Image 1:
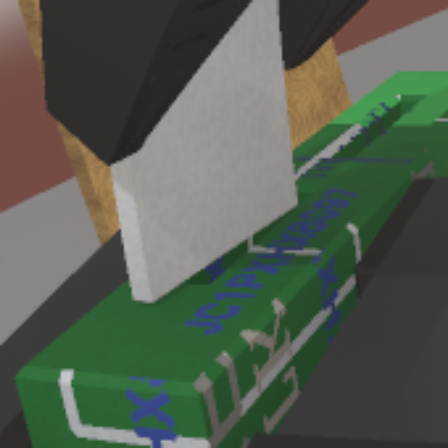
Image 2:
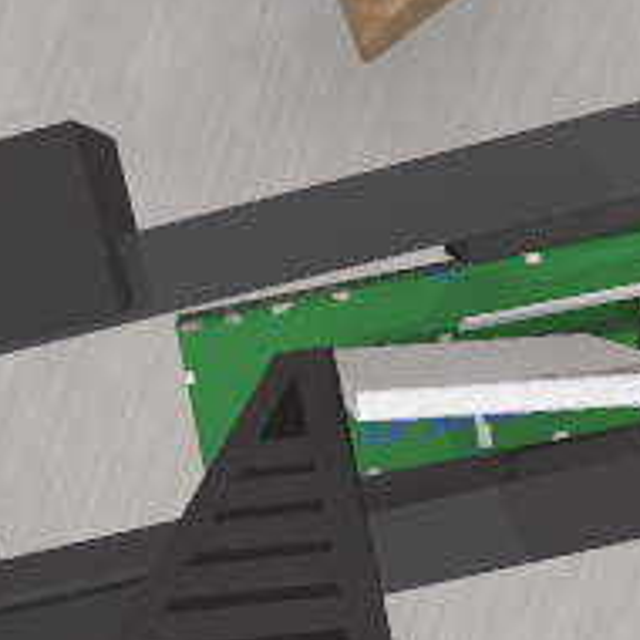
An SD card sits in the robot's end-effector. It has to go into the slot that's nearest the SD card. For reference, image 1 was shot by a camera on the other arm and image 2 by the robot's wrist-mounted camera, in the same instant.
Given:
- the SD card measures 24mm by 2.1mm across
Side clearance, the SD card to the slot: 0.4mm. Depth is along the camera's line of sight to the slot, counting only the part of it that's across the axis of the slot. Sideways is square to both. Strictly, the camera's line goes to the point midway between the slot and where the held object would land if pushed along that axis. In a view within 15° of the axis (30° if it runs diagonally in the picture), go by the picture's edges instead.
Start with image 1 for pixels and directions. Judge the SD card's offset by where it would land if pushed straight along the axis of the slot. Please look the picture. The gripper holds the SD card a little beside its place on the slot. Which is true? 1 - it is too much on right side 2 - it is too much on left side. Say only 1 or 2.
2

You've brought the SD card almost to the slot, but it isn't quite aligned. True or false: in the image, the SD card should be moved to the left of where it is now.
False

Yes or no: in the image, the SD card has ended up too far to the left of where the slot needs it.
Yes

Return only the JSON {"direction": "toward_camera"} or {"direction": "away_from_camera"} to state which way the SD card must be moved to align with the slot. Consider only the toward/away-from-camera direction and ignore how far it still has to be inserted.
{"direction": "away_from_camera"}

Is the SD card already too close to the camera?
Yes

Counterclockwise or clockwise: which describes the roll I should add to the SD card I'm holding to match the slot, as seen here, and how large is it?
Counterclockwise, 8°.

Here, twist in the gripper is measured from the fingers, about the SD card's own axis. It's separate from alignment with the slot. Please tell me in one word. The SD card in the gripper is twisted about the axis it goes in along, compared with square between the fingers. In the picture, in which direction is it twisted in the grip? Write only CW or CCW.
CW
